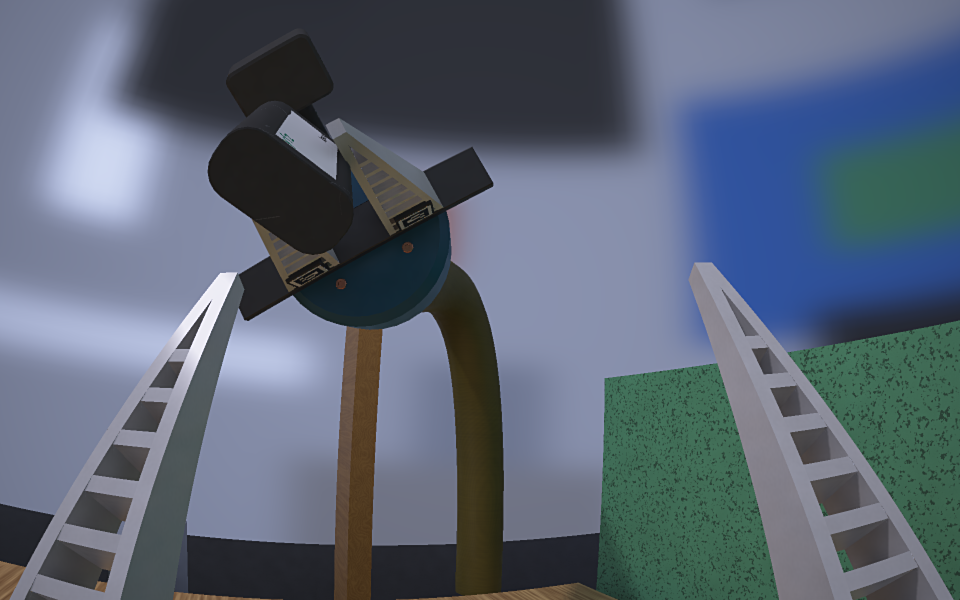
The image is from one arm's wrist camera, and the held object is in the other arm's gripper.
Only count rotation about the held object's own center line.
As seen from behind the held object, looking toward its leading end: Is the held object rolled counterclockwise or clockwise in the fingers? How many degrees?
Clockwise, 24°
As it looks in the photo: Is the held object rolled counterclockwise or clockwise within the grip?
Counterclockwise
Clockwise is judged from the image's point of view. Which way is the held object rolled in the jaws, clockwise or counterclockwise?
Counterclockwise
